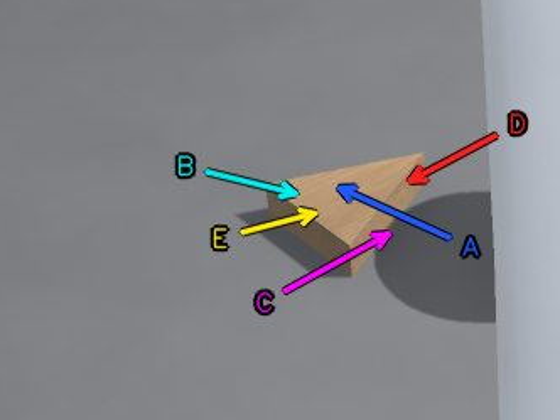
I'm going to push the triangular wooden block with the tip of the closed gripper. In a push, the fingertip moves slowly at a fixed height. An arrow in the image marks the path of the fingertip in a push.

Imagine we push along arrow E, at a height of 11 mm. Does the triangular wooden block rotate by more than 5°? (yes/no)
no
